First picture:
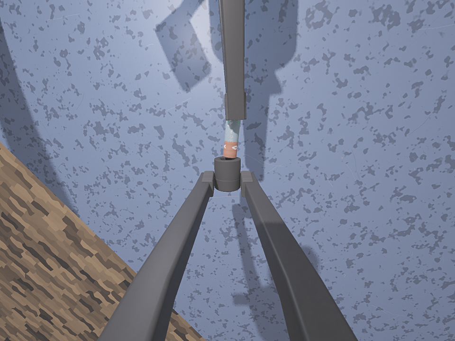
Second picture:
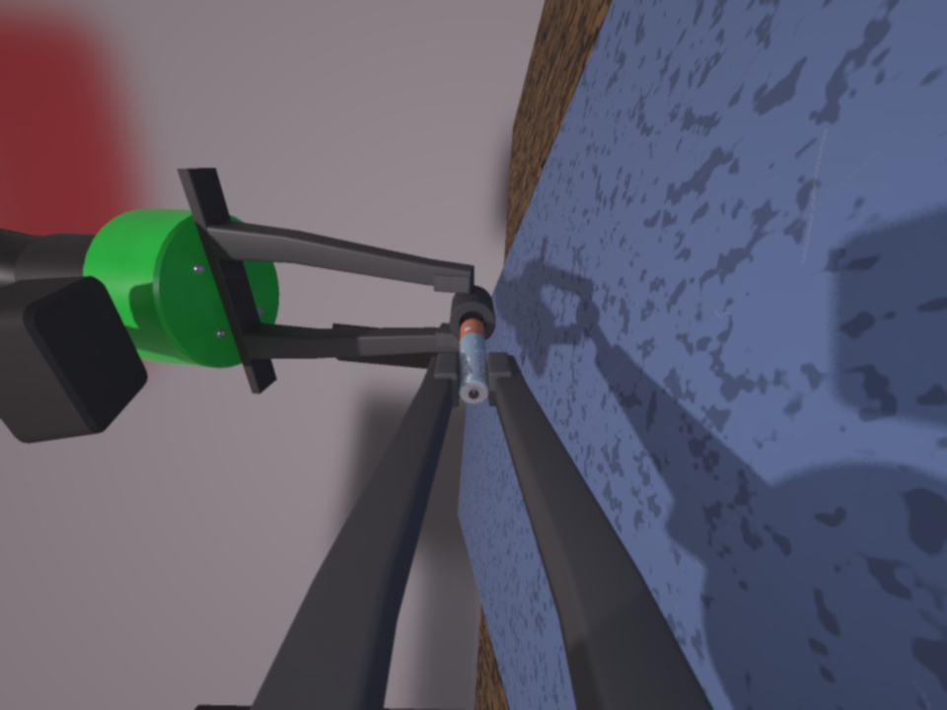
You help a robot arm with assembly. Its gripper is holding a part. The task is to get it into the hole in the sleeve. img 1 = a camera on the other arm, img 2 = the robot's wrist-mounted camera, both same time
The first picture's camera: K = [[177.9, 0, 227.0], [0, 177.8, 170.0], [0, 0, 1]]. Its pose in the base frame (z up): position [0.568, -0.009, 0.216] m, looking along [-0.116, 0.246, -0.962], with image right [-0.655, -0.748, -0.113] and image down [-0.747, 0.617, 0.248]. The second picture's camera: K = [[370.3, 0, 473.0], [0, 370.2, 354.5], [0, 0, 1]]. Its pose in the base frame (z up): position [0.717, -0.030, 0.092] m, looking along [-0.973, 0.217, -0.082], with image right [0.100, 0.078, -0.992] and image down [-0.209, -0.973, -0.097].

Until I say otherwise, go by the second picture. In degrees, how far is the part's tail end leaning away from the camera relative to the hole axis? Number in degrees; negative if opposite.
6
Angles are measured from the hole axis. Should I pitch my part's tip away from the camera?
Yes.
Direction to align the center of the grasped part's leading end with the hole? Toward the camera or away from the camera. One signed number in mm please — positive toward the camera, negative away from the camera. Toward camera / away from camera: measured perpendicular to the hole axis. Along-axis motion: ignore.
1.7
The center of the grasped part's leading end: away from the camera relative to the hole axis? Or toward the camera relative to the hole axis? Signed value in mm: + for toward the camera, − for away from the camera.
-1.7
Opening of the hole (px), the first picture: [227, 158]
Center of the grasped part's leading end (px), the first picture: [229, 156]
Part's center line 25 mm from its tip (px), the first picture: [233, 123]
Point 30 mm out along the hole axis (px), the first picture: [227, 118]
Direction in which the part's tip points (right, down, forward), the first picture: [-0.10, 0.96, 0.26]
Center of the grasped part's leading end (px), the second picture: [472, 328]
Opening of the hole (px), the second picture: [472, 324]
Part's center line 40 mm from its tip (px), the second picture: [473, 386]
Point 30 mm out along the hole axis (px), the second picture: [473, 356]
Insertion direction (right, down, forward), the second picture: [-0.01, -0.48, 0.88]
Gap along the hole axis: 1.4 mm
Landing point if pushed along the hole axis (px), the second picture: [472, 327]
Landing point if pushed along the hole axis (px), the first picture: [229, 158]
